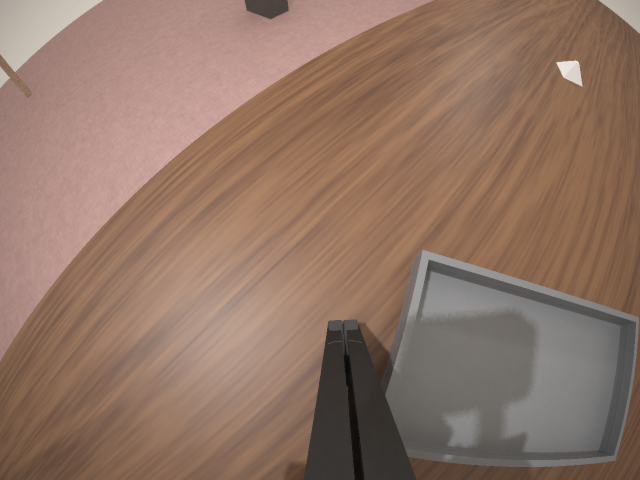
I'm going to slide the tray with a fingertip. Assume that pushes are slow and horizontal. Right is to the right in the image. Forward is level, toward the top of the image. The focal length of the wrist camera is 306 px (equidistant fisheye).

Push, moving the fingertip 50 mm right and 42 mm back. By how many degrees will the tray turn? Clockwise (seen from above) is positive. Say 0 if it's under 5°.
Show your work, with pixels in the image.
The push goes from (342, 336) to (442, 411).
In the image, it goes mostly right.
The center of mass is at (533, 378).
The push's line passes below the center of mass.
Pushing right, below the center of mass, turns it counterclockwise.
Answer: -20
